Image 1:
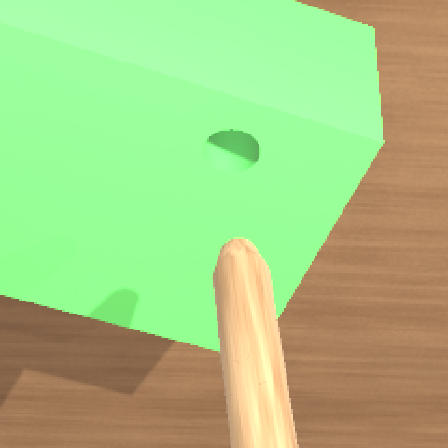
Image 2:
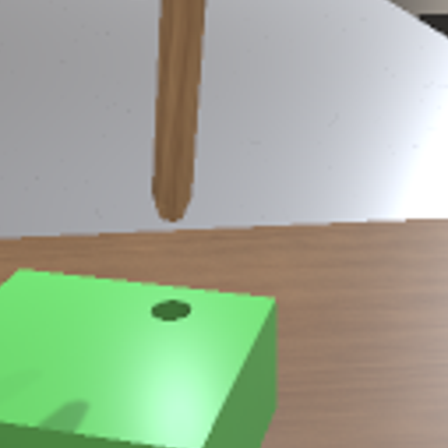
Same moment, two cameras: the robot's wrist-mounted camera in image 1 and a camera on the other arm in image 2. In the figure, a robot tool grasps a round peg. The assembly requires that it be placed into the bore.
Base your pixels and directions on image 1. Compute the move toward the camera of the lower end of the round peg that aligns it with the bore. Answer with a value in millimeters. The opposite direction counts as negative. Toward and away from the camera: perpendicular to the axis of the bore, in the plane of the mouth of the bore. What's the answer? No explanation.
-0.4

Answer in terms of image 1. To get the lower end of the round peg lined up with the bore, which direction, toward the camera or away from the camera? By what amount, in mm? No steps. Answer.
away, 0.4 mm

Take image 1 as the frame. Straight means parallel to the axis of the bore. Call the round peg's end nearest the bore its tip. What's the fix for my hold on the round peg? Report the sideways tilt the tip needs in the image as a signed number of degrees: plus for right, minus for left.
7°

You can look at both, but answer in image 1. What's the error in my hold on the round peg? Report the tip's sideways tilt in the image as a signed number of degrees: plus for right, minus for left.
-7°

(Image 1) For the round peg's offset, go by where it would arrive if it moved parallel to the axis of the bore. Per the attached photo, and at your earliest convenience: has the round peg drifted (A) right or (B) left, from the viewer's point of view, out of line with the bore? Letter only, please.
A

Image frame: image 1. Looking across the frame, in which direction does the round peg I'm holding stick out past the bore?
To the right.
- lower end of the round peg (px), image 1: (237, 250)
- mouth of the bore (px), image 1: (231, 151)
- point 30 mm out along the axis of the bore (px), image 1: (224, 303)
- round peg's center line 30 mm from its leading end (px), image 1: (262, 430)
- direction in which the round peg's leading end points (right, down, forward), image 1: [-0.13, -0.64, 0.75]
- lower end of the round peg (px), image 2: (170, 216)
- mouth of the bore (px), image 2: (171, 310)
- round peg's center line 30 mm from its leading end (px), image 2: (179, 58)
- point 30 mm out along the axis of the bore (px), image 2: (159, 171)
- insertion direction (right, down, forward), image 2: [0.01, 0.83, 0.56]
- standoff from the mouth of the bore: 20.7 mm
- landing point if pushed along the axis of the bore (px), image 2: (178, 309)
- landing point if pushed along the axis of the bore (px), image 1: (241, 149)

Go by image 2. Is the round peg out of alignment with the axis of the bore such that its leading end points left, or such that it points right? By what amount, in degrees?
left, 7°
